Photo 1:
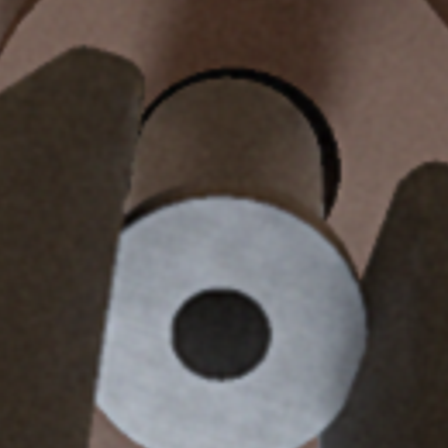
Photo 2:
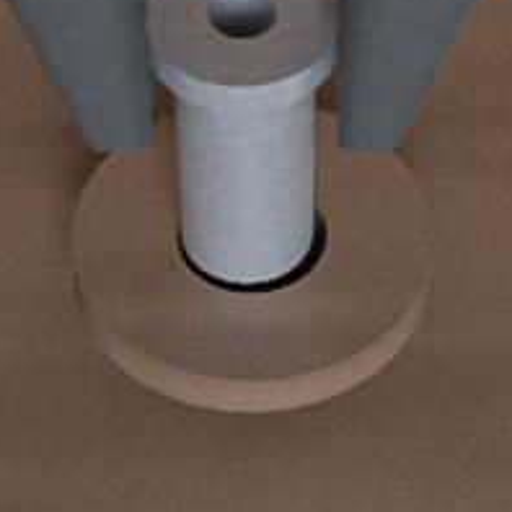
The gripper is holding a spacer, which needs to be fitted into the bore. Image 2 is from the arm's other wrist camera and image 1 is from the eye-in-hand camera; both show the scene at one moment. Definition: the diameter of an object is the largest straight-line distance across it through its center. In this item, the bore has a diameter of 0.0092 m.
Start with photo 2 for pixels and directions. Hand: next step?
It's lined up and straight, so push it straight in.
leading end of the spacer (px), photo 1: (227,167)
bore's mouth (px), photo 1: (232,170)
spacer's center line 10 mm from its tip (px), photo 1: (224,252)
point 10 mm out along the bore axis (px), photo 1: (230,255)
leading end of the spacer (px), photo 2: (247,231)
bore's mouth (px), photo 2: (251,234)
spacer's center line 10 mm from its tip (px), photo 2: (244,119)
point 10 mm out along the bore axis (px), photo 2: (249,122)
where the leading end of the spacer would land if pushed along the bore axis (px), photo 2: (247,233)
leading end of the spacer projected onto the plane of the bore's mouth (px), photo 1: (227,166)
